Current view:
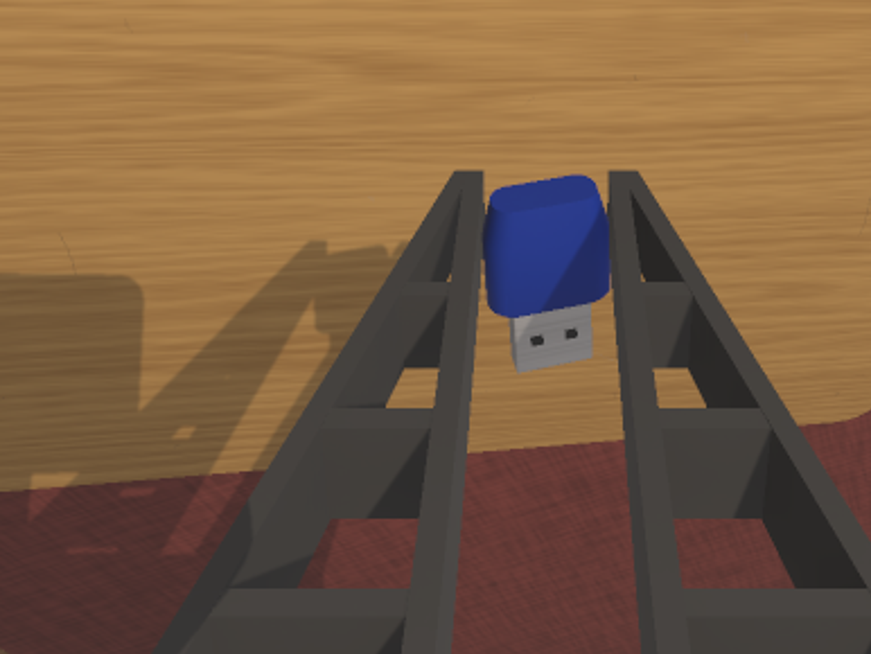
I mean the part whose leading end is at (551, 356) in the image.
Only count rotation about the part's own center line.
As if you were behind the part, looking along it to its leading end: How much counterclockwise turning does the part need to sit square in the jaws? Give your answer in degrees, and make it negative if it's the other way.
-14

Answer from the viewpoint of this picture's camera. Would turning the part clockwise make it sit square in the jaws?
yes
